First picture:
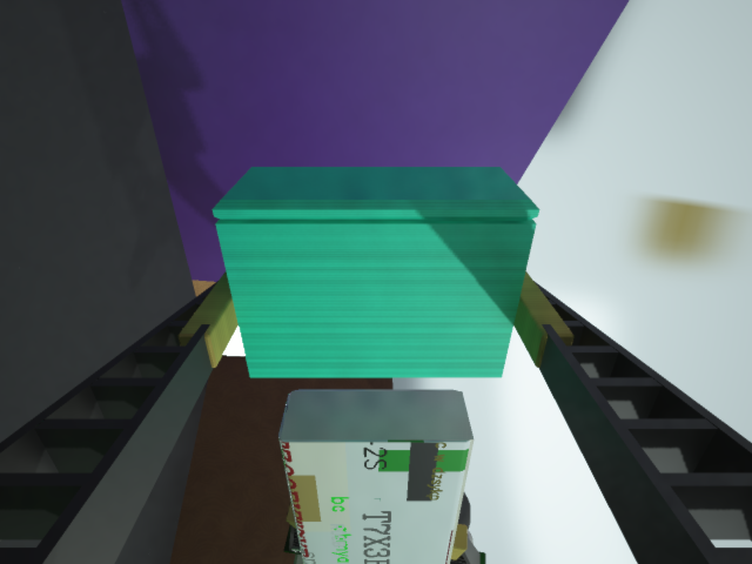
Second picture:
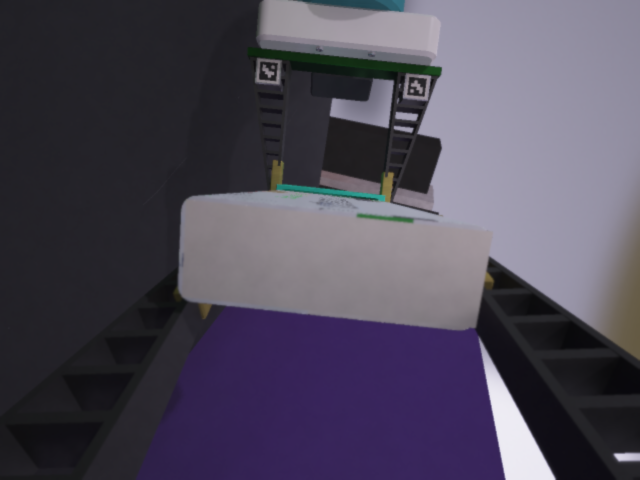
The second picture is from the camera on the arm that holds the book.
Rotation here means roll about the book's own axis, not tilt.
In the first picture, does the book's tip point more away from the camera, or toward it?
Toward
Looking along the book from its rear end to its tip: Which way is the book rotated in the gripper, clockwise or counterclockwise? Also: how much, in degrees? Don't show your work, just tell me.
9 deg clockwise
